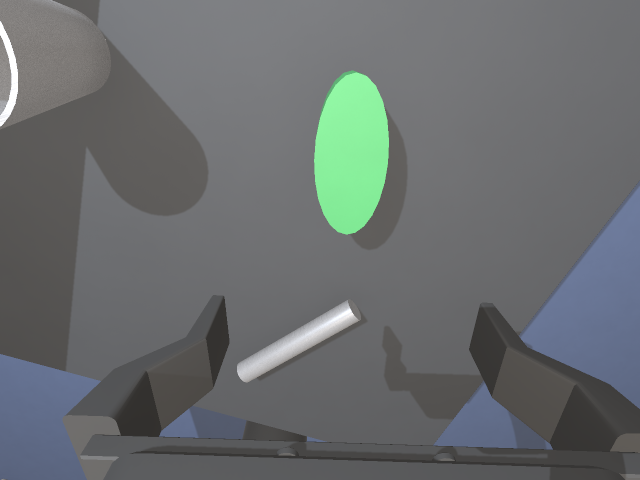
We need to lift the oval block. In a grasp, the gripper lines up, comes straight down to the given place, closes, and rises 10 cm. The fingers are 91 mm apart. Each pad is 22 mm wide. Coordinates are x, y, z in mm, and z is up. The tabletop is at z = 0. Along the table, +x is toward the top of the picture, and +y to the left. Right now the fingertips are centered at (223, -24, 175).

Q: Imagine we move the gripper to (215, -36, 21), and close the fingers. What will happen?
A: It's held firmly, and lifts cleanly.
